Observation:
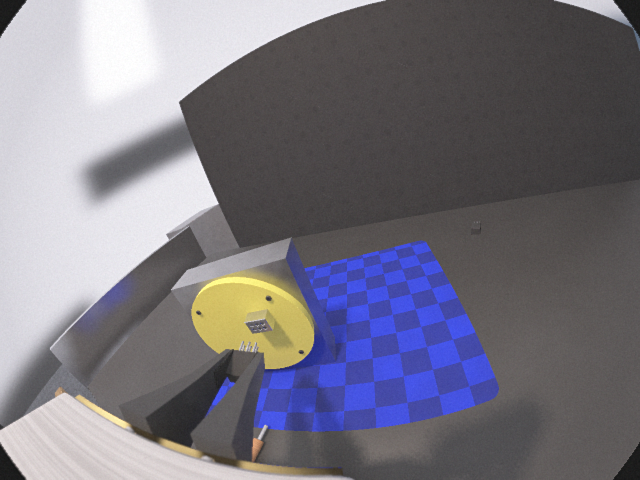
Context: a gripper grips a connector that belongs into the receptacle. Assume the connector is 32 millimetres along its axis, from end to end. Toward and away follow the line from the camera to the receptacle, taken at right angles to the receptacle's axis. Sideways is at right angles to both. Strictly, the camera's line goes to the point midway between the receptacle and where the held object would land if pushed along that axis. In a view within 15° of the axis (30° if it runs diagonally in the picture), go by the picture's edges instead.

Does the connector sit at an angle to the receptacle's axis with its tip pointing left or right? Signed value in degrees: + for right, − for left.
+1
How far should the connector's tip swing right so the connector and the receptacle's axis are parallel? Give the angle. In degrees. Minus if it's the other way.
-1
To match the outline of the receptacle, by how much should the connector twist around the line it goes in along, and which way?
Anticlockwise, 18°.
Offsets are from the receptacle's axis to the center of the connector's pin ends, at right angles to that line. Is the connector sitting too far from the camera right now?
No
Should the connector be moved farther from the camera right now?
Yes
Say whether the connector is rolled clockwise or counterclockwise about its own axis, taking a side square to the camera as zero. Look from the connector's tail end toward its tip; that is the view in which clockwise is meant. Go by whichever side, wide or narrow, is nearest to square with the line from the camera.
counterclockwise
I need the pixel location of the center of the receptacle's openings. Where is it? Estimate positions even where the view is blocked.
(258, 326)
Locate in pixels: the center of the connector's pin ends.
(250, 344)
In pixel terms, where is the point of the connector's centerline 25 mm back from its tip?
(241, 371)
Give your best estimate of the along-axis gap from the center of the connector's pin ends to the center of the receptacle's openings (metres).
0.022 m
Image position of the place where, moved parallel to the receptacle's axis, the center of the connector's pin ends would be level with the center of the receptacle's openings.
(256, 324)
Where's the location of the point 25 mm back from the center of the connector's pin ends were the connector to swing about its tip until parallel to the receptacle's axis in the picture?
(242, 371)
